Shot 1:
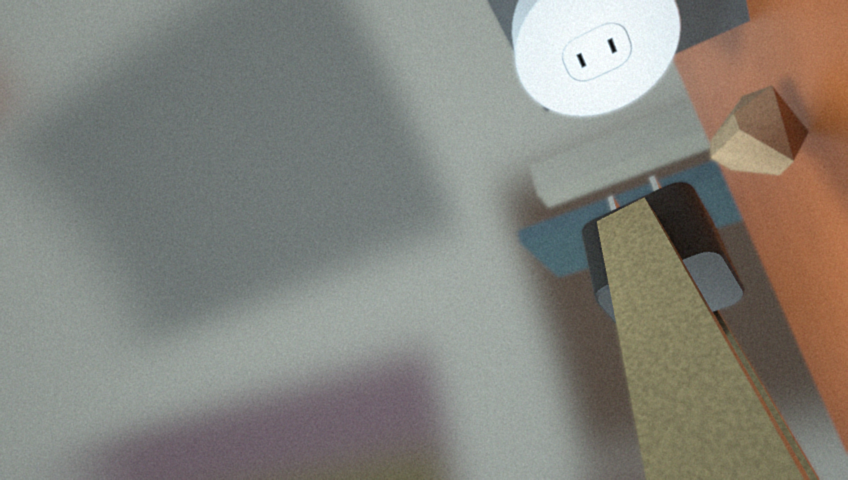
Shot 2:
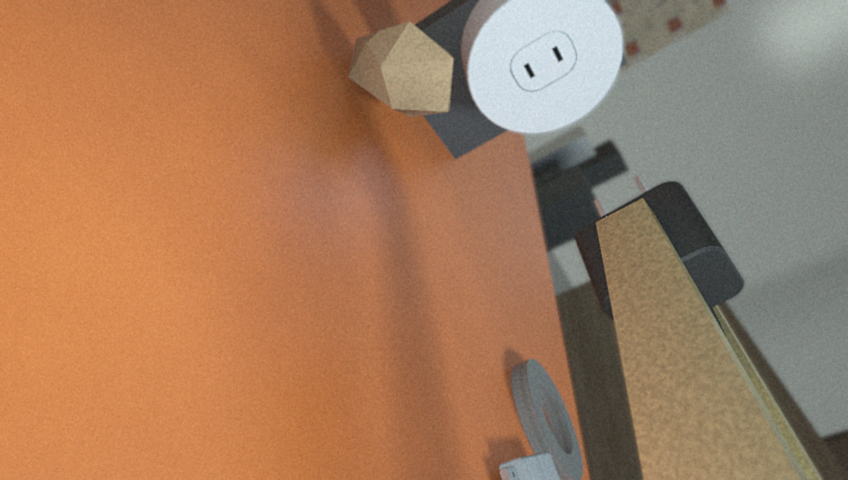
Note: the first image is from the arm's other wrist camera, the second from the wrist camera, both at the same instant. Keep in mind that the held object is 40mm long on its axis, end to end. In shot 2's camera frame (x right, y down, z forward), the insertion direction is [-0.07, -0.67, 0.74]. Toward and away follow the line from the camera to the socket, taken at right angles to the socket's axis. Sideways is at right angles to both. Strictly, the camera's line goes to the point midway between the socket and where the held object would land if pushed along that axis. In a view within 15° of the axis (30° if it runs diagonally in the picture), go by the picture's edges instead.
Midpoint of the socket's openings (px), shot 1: [596, 53]
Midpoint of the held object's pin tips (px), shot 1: [634, 192]
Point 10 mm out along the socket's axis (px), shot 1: [600, 65]
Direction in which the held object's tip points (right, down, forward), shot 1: [0.06, -0.70, 0.71]
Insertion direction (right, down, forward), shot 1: [0.05, -0.73, 0.68]
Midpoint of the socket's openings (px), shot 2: [543, 62]
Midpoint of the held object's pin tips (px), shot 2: [619, 193]
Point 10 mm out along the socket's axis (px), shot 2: [549, 73]
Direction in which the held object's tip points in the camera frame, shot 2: [-0.07, -0.70, 0.71]
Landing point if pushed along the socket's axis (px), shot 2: [550, 66]
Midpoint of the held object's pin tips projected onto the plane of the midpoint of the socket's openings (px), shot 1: [589, 49]
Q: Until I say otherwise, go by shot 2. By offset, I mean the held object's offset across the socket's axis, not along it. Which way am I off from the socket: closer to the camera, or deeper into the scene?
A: Deeper into the scene.
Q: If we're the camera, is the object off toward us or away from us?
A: away from us
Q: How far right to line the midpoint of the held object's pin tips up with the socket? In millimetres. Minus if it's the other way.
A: -1.9
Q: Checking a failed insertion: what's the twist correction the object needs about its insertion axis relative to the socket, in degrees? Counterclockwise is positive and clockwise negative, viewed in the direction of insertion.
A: -7°
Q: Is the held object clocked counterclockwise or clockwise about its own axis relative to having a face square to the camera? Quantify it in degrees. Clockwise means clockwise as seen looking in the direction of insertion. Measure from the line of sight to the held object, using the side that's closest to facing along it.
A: Counterclockwise, 7°
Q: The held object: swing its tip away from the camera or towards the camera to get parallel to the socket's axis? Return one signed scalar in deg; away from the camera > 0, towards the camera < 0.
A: 2
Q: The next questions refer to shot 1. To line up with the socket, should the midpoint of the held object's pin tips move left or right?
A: Right
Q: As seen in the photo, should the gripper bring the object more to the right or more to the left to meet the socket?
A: It should bring it more to the right.
